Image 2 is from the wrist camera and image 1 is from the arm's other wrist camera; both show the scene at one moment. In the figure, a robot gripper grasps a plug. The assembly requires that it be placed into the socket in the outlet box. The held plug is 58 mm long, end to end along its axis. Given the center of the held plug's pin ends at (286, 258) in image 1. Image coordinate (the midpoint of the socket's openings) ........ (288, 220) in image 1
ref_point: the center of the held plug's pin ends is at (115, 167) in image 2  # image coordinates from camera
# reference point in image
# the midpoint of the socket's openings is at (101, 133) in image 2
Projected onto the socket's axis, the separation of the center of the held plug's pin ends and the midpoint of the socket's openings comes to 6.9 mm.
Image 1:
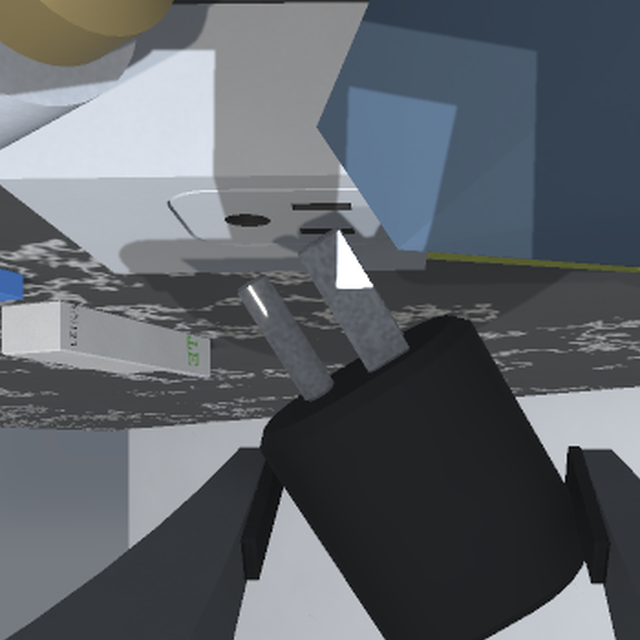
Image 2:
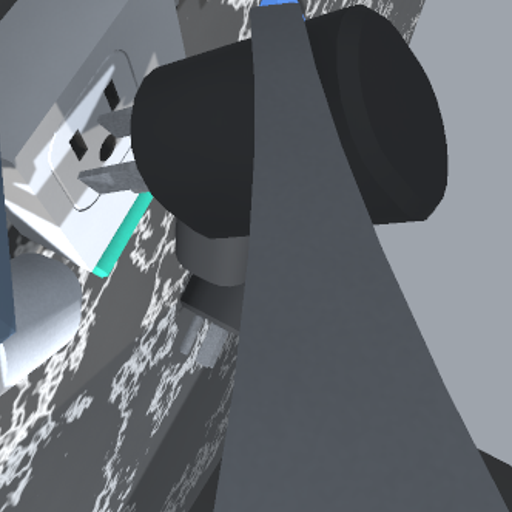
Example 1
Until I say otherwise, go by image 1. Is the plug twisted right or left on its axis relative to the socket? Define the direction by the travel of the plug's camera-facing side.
left
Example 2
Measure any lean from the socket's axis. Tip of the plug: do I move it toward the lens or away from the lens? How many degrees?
Away from the lens, 15°
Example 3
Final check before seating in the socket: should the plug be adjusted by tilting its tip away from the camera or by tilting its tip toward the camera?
It should be adjusted by tilting its tip 15° away from the camera.
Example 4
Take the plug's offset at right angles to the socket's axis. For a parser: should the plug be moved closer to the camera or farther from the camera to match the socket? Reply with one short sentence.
It should be moved farther from the camera.
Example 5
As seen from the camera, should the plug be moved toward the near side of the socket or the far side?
far
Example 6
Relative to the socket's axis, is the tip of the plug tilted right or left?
left
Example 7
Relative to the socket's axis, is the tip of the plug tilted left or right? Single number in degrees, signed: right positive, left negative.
-32
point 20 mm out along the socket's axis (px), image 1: (290, 359)
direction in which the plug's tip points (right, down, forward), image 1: [-0.51, -0.83, -0.23]
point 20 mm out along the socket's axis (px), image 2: (186, 170)
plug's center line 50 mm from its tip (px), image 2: (353, 120)
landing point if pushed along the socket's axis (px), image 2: (86, 155)
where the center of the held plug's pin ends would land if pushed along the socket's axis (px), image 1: (285, 208)
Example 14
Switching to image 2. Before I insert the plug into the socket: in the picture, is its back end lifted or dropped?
Lifted
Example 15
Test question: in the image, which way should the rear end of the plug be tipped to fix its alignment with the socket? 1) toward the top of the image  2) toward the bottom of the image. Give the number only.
2
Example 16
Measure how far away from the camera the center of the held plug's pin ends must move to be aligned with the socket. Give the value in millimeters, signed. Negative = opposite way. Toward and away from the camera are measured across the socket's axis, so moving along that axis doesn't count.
2
